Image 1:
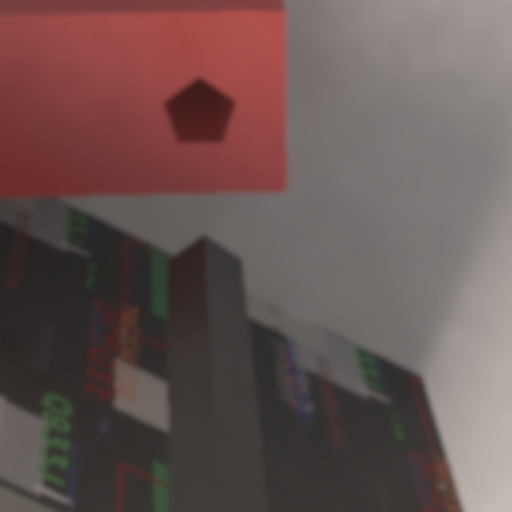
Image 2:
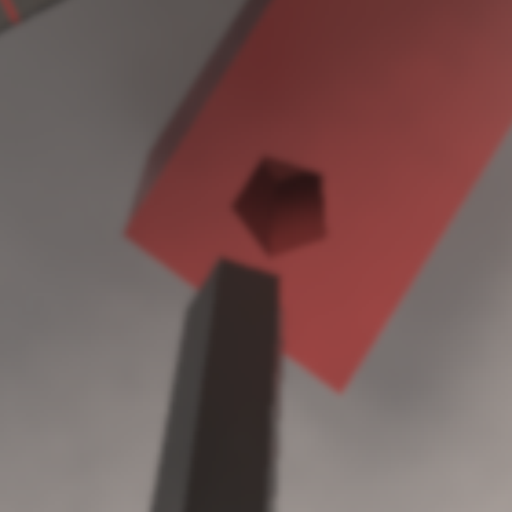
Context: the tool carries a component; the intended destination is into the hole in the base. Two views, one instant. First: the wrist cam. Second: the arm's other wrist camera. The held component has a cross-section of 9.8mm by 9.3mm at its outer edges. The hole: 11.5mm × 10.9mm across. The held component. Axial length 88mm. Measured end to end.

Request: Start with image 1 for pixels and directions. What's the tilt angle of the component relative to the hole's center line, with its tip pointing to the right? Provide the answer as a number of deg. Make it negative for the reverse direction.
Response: +1

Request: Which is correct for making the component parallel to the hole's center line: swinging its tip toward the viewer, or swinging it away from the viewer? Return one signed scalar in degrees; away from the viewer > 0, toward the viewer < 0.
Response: 0

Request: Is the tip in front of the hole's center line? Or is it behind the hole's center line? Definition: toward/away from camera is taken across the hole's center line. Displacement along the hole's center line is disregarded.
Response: Behind

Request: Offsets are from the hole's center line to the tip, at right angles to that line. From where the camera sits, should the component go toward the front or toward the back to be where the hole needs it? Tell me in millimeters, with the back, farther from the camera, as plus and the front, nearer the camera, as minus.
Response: -4.0 mm
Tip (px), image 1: (204, 270)
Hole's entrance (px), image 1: (200, 113)
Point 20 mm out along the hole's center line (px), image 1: (205, 175)
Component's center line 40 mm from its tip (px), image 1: (216, 484)
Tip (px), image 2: (239, 307)
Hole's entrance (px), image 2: (282, 206)
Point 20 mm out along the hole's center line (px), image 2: (276, 272)
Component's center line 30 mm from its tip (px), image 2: (223, 454)
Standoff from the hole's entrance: 37.3 mm
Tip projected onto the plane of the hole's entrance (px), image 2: (257, 178)
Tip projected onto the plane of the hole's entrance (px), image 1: (194, 137)
